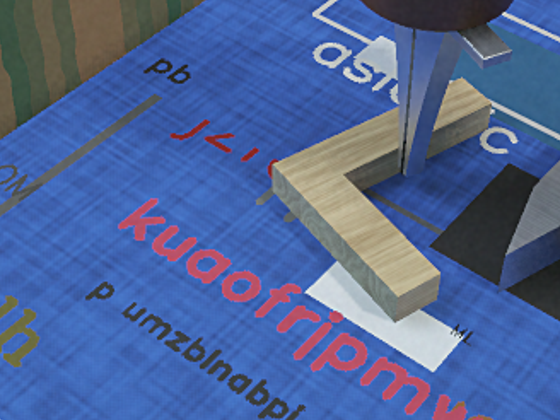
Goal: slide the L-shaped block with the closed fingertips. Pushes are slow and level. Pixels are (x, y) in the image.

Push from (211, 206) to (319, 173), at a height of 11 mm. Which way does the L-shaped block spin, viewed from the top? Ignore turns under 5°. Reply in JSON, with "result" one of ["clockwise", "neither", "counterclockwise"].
{"result": "clockwise"}

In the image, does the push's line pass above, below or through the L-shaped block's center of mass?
Above it

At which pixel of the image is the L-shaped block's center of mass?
(378, 182)
